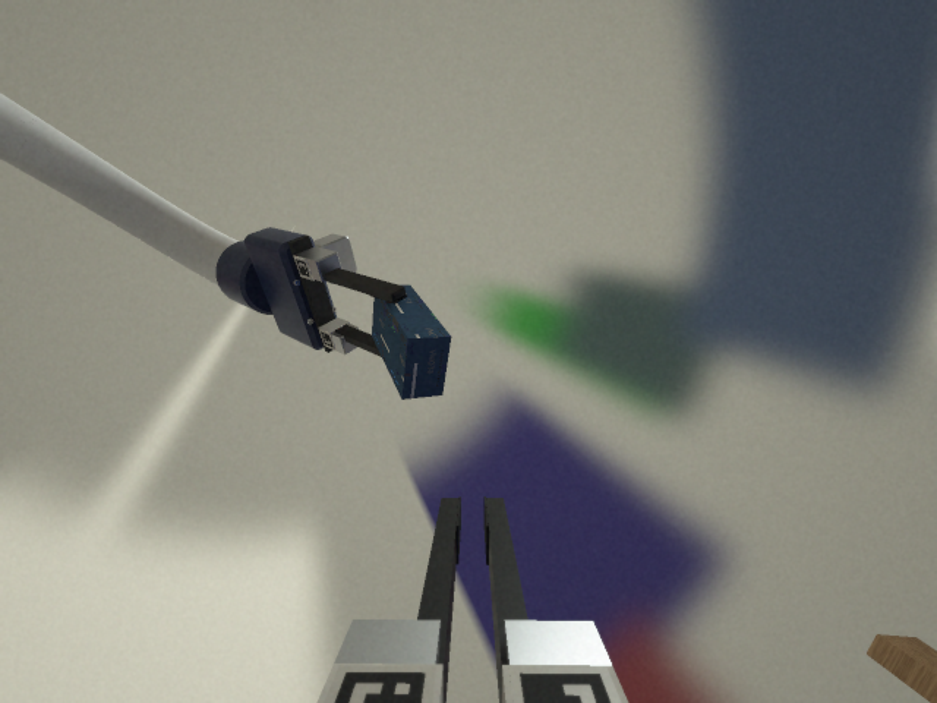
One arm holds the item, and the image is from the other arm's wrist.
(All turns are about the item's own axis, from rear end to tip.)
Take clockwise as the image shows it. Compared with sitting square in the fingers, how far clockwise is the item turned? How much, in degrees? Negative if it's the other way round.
16.2
